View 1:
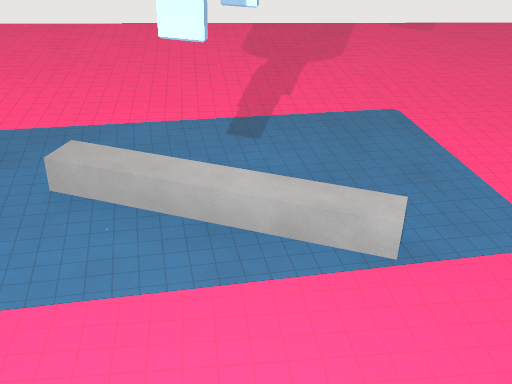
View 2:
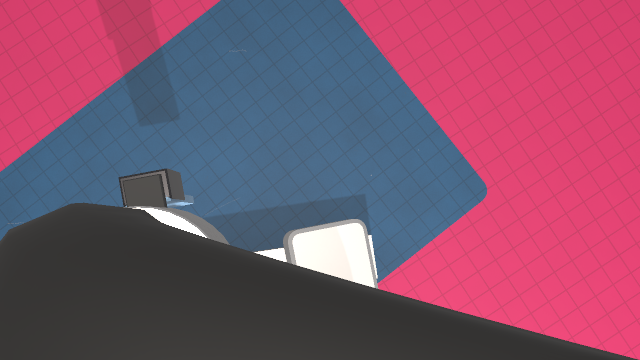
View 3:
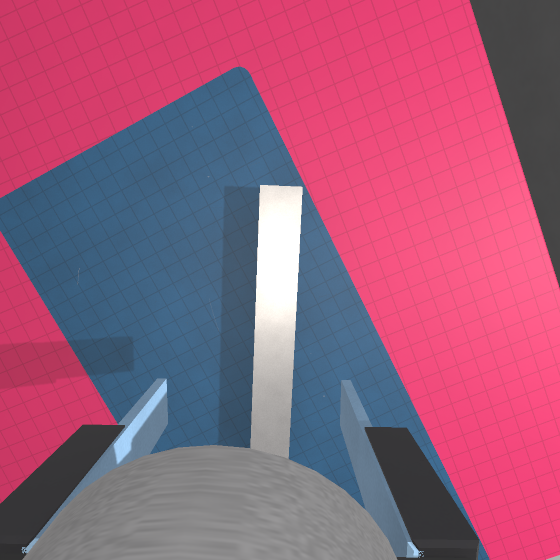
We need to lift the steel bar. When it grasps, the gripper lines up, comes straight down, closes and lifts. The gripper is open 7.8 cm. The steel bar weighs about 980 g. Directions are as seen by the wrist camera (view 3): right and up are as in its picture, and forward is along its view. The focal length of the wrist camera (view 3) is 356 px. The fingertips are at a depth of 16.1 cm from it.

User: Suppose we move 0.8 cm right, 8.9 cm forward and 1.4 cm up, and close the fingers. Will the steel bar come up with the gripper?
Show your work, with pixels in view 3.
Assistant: Open fingertips: (219, 337) and (330, 338)
Their height above the table: 1.5 cm
Way in: clear.
The fingers overlap it by 0.7 cm from their tips.
Width at the pads: 2.8 cm
Once gripped, the pads press on it head-on.
Weight: about 980 g
Center of mass: (274, 336), 0.1 cm horizontally from the middle of where it's gripped
The pads can hold that.
Answer: Yes.
